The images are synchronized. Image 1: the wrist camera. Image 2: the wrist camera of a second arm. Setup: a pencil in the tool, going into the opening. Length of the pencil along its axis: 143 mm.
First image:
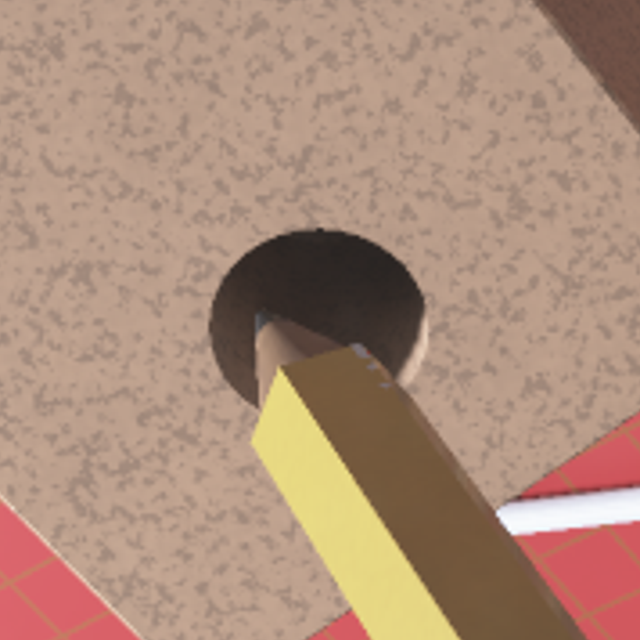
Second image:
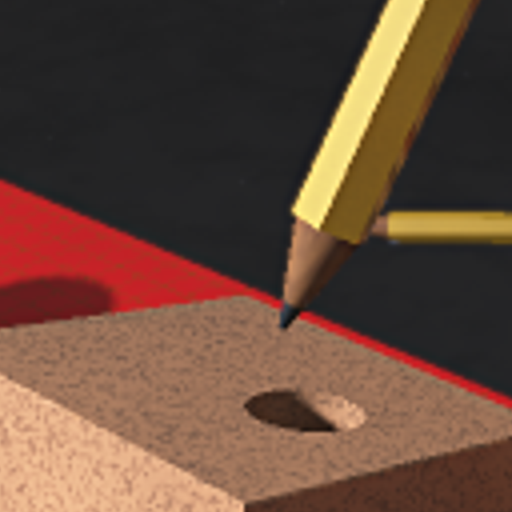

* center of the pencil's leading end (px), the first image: (263, 317)
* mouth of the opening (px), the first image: (318, 329)
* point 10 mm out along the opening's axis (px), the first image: (318, 408)
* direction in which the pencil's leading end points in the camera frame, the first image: [-0.32, -0.49, 0.81]
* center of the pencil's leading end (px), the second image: (282, 328)
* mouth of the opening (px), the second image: (305, 410)
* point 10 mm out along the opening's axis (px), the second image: (315, 325)
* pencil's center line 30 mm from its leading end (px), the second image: (394, 86)
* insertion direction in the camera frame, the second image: [-0.16, 0.95, 0.27]
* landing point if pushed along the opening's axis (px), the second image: (274, 394)
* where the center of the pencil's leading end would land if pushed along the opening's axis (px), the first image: (265, 258)
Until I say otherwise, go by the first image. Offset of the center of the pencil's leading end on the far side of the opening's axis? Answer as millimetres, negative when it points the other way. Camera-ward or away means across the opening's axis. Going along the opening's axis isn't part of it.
-4.7
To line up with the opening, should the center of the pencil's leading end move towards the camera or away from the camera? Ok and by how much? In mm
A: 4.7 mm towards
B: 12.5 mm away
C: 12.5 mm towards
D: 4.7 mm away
D
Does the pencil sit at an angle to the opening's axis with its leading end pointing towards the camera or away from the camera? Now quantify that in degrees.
away, 1°
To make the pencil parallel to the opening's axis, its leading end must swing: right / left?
right
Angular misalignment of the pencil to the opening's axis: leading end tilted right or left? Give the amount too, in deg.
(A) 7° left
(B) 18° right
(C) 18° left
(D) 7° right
C
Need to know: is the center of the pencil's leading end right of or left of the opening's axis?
left
